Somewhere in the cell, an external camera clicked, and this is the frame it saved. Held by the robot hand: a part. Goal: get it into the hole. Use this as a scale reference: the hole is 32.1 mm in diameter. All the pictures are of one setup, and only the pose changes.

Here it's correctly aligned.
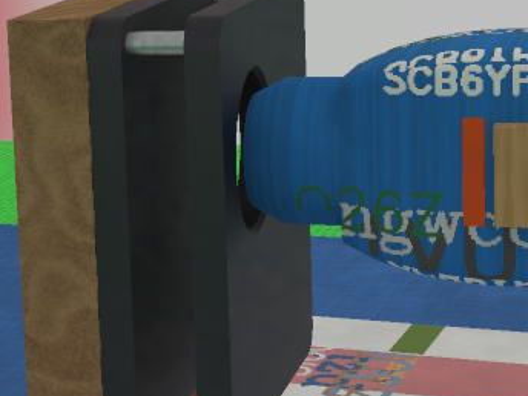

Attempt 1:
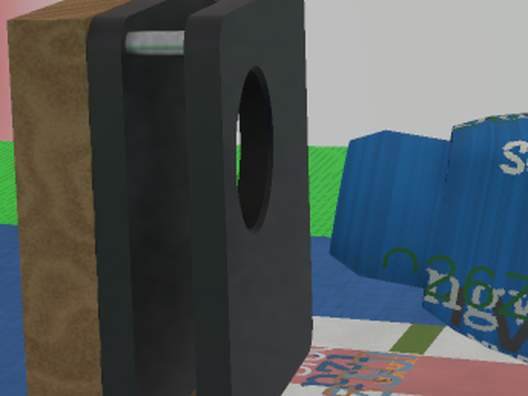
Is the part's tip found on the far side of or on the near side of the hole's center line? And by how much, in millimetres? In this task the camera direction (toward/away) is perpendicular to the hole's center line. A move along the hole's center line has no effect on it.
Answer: 2.6 mm to the far side
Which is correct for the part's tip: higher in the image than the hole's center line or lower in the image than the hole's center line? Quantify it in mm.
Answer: 9.2 mm lower
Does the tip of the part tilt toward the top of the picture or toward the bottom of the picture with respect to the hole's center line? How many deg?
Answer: 9° up
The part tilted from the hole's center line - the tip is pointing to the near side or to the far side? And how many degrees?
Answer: 8° to the near side
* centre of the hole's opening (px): (255, 150)
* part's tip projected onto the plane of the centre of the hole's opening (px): (257, 195)

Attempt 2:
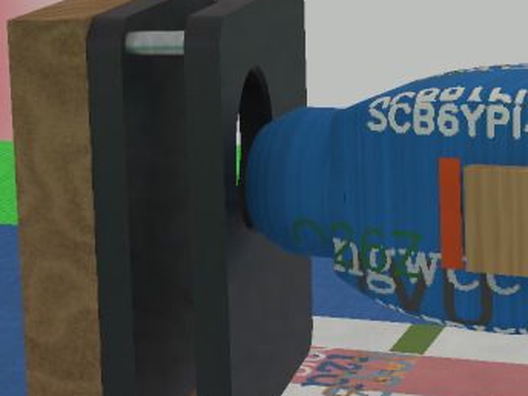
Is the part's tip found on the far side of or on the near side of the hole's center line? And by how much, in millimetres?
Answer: 0.1 mm to the near side
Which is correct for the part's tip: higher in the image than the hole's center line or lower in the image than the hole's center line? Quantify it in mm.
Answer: 5.8 mm lower
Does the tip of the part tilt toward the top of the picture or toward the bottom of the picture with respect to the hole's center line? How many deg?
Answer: 2° up
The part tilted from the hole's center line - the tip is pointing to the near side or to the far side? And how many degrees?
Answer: 14° to the far side
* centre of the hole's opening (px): (255, 150)
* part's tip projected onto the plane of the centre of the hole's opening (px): (255, 178)

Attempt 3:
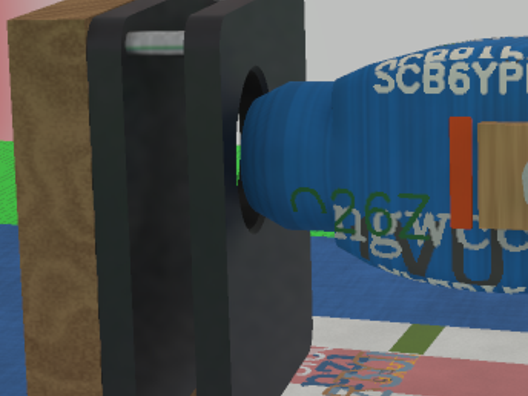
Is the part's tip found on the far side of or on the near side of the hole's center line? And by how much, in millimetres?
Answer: 2.6 mm to the near side
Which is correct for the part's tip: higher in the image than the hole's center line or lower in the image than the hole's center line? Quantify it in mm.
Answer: 0.9 mm lower
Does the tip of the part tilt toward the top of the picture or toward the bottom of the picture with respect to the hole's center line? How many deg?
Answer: 1° up
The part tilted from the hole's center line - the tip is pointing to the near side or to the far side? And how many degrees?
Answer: 8° to the far side
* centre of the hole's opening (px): (255, 150)
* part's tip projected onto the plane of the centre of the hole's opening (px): (252, 154)

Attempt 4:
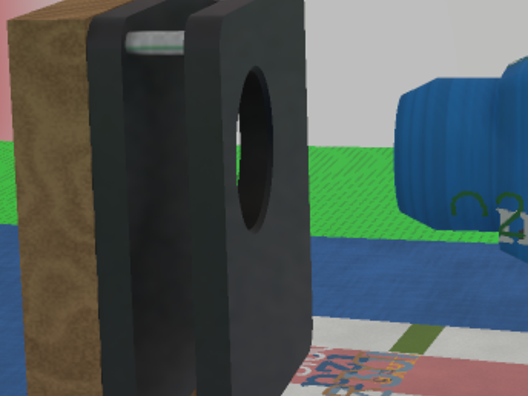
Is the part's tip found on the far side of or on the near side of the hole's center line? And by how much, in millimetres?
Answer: 0.1 mm to the far side
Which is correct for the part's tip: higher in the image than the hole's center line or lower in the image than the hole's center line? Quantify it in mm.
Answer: 0.3 mm lower
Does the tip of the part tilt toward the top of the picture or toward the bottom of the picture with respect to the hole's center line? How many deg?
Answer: 0°
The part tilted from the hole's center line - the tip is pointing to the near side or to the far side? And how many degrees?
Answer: 0°
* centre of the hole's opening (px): (255, 150)
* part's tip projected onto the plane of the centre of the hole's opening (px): (255, 151)

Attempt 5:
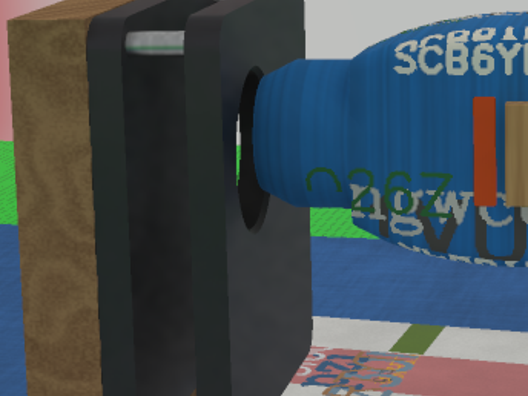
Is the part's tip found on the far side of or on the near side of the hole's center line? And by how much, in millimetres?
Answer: 0.4 mm to the near side
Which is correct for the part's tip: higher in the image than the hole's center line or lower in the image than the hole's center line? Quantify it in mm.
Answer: 3.5 mm higher
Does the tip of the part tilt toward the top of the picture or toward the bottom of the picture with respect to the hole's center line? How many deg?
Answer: 0°
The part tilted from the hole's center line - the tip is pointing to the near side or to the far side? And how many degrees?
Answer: 0°
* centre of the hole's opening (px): (255, 150)
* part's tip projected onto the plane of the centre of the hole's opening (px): (255, 132)

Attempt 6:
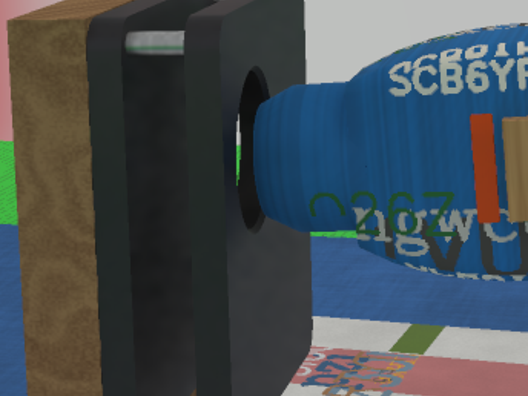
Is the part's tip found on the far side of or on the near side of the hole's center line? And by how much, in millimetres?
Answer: 0.5 mm to the far side
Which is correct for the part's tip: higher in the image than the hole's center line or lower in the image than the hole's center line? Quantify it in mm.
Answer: 2.0 mm lower
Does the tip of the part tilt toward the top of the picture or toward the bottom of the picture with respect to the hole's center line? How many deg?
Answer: 4° down
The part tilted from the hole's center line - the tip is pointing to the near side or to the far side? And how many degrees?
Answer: 0°
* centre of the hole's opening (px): (255, 150)
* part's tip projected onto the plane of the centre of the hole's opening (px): (256, 159)

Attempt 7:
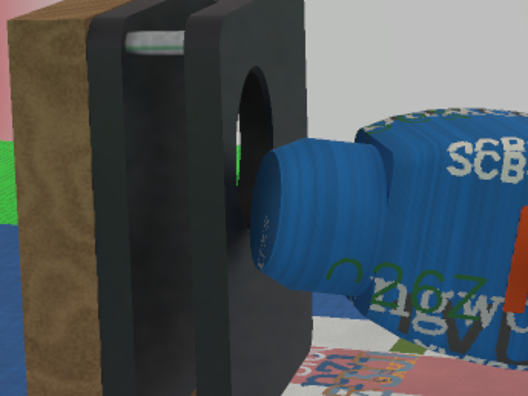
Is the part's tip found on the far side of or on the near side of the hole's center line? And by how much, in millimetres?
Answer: 14.8 mm to the near side
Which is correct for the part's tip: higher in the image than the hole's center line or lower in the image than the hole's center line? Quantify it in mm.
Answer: 11.8 mm lower
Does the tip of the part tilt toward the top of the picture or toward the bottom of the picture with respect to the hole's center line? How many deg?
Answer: 5° up
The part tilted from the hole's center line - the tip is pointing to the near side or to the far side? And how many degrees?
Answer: 26° to the near side
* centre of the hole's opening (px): (255, 150)
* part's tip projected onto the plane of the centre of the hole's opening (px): (237, 209)
